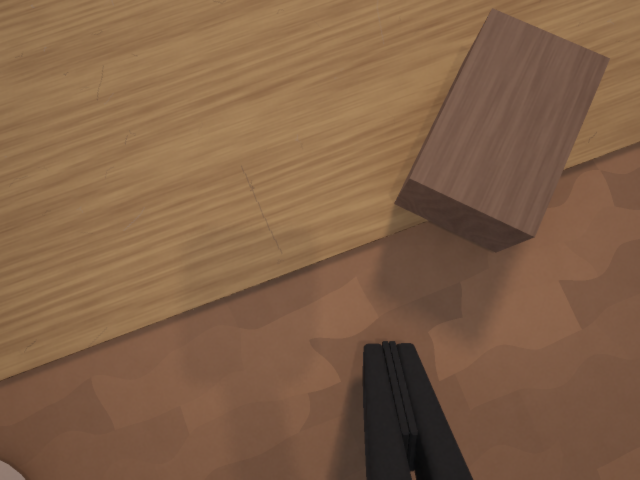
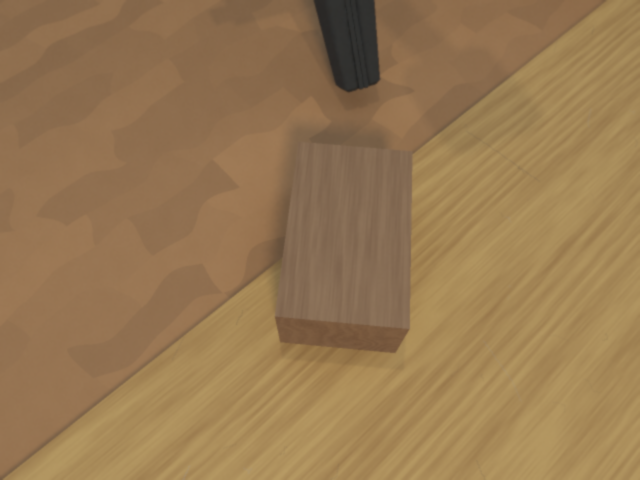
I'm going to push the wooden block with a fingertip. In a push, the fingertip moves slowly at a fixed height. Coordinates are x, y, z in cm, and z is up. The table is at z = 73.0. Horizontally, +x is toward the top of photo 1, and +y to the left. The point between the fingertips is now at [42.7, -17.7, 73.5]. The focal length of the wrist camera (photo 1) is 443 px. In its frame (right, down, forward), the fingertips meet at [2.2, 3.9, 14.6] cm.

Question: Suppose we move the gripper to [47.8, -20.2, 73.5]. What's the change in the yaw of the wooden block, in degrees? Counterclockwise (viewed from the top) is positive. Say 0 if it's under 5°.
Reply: 0
